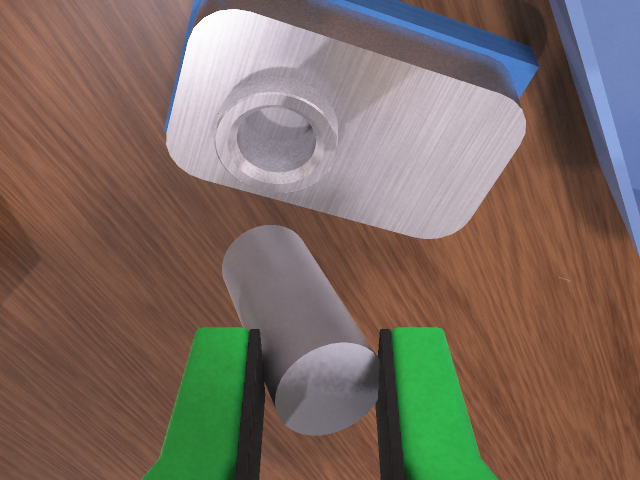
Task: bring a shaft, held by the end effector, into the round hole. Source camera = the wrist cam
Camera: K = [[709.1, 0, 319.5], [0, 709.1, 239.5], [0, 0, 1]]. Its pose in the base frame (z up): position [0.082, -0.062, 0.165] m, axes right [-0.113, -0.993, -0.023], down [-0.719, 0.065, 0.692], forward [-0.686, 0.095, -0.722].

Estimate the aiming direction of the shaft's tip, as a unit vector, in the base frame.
[-0.21, 0.36, -0.91]

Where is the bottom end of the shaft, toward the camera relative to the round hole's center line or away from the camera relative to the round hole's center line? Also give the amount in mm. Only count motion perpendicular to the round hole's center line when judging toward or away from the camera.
4.6 mm away

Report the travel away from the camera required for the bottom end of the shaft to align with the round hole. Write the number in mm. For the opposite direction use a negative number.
-4.6

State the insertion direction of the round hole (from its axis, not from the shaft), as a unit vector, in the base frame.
[0.00, 0.00, -1.00]

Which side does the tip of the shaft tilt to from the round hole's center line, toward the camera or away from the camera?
away

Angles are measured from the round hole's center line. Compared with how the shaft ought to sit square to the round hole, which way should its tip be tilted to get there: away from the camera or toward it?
Toward it

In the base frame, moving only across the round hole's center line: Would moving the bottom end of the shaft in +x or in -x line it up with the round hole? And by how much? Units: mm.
4.6 mm +x

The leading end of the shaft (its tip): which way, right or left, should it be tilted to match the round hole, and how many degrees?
Right, 17.4°

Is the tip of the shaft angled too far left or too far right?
Too far left
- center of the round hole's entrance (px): (275, 146)
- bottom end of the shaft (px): (265, 264)
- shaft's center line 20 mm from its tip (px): (293, 319)
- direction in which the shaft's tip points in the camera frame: [-0.31, -0.45, 0.83]
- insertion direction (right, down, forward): [0.02, -0.69, 0.72]
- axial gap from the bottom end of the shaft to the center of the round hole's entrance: 33.1 mm
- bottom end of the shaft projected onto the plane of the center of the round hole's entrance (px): (276, 162)
